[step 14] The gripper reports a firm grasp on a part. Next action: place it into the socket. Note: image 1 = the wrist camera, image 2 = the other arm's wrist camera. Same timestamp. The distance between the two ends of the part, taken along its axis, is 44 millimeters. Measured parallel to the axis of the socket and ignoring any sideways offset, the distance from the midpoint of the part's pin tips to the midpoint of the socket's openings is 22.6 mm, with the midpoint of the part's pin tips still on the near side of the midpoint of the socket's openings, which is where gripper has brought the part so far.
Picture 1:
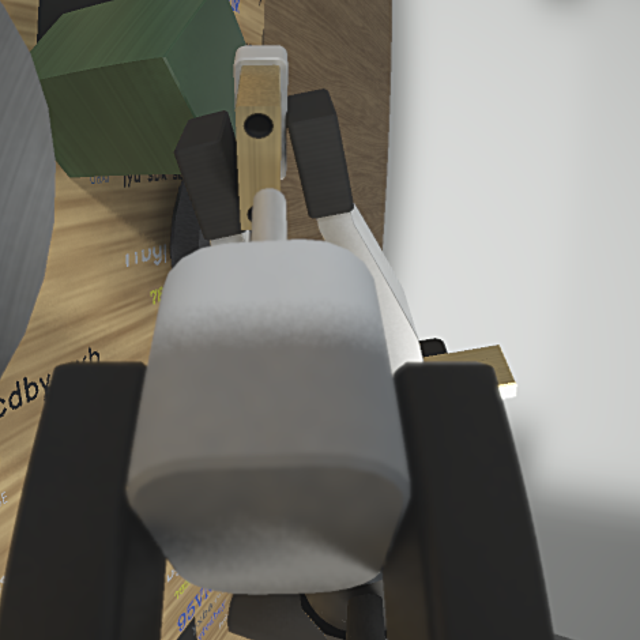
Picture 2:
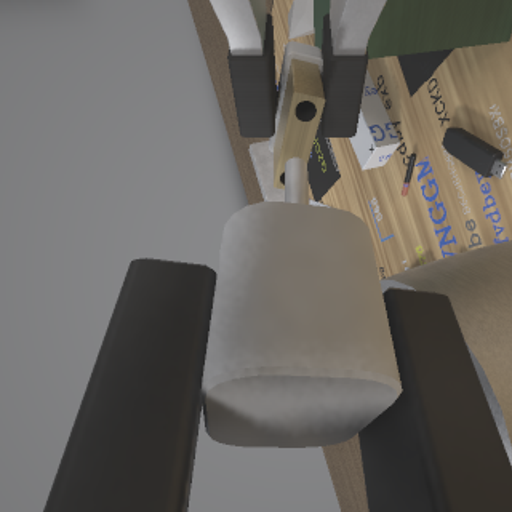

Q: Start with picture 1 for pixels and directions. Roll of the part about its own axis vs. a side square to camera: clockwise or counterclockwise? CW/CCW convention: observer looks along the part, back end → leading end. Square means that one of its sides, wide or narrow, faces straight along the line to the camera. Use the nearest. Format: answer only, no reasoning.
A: counterclockwise

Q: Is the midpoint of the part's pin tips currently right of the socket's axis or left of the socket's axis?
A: right

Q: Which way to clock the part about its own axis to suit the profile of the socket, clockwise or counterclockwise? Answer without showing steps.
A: clockwise

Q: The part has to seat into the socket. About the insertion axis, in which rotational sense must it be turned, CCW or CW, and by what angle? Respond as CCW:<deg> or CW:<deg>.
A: CW:4

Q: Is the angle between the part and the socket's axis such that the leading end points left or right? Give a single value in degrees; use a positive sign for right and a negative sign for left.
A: 0

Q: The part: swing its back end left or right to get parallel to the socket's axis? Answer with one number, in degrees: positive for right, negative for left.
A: 0

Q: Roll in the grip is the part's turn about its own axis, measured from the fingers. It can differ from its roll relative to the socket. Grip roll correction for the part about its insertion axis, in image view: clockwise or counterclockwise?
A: clockwise

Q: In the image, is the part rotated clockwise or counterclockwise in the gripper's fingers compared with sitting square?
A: counterclockwise

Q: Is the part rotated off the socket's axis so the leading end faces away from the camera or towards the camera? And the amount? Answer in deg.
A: away, 2 deg

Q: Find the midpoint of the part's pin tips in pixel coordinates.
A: (273, 253)

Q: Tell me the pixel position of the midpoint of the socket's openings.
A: (259, 172)

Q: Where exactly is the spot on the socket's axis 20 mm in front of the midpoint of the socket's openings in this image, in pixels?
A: (256, 242)

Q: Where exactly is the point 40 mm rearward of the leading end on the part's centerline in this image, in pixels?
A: (274, 508)

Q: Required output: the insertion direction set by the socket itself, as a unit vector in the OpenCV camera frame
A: [0.00, -0.80, 0.60]

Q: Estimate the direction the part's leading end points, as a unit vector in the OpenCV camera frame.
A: [0.00, -0.77, 0.63]

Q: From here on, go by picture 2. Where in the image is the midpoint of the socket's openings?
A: (296, 147)

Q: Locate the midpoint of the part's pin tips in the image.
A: (288, 203)

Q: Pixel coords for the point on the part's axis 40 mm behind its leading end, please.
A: (291, 390)

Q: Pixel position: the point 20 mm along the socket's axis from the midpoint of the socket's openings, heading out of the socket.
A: (299, 197)

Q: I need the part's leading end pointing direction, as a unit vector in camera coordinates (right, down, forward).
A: [-0.03, -0.80, 0.60]

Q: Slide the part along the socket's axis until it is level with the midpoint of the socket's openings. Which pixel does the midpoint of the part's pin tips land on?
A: (286, 145)

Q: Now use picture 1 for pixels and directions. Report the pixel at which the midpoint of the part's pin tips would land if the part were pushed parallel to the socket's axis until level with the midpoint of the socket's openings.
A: (273, 172)
